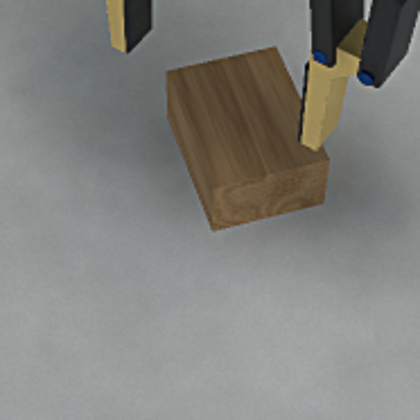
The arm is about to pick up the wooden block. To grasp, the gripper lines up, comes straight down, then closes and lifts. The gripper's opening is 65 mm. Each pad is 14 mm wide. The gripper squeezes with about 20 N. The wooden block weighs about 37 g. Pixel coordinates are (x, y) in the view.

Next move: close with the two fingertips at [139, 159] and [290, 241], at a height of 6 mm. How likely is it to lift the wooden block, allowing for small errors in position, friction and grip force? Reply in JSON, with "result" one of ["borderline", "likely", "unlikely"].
{"result": "unlikely"}
